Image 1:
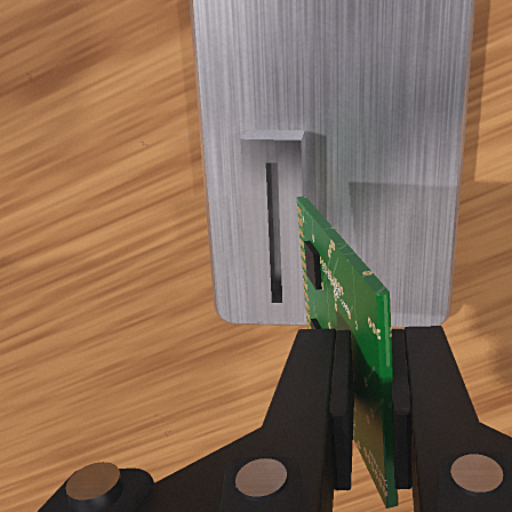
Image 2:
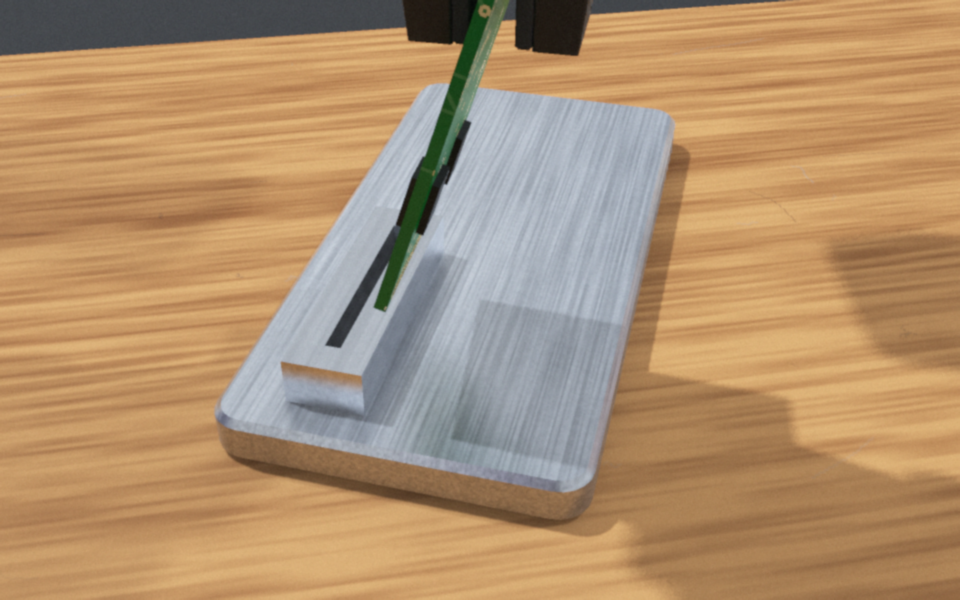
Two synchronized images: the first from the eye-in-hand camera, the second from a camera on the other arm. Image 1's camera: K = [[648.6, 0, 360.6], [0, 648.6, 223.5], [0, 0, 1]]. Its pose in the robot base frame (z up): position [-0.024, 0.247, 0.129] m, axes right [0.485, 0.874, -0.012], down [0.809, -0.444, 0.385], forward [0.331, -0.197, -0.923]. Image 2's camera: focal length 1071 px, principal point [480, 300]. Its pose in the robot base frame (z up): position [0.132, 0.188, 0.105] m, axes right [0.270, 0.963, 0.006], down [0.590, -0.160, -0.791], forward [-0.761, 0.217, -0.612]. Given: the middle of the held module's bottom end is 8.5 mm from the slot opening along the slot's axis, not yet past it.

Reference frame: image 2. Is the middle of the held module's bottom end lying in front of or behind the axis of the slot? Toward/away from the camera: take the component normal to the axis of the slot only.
In front
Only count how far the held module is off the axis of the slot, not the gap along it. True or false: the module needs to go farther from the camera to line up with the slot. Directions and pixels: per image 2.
True
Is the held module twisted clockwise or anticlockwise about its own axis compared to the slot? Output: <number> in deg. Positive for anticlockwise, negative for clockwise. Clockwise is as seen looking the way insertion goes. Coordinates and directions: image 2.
3
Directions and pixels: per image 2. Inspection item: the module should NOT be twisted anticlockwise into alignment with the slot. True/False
True
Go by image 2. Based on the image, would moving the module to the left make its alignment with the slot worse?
No
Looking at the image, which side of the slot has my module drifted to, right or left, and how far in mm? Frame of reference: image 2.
Right, 5.3 mm
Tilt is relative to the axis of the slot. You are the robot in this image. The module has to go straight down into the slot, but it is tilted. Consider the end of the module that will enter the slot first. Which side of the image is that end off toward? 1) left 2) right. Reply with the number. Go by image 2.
1
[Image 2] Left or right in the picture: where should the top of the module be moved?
Left
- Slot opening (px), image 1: [274, 235]
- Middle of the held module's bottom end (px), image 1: [306, 272]
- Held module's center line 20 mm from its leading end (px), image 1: [333, 316]
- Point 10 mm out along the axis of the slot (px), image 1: [266, 258]
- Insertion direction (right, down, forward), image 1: [0.01, -0.39, 0.92]
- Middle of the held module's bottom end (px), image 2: [406, 253]
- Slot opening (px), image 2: [369, 282]
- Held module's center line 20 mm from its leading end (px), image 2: [452, 124]
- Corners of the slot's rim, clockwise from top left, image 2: [393, 225], [407, 227], [340, 348], [324, 345]
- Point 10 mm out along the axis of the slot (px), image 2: [365, 223]
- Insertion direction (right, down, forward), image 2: [-0.01, 0.79, 0.61]
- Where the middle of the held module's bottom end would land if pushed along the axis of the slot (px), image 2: [408, 303]
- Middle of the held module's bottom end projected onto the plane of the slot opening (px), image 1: [310, 252]
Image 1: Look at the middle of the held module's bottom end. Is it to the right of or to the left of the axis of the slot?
Right
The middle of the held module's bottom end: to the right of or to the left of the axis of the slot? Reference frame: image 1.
Right
